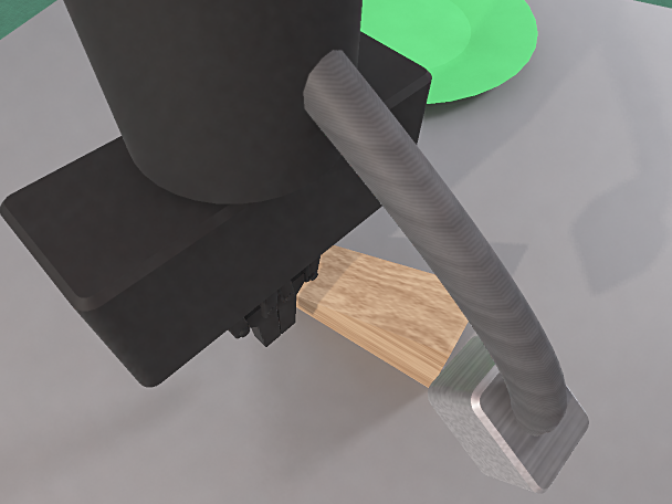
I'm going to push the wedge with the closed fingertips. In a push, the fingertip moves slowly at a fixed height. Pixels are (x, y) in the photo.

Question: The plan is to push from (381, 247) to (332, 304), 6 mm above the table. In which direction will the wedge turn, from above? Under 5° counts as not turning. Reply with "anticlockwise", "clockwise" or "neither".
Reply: anticlockwise
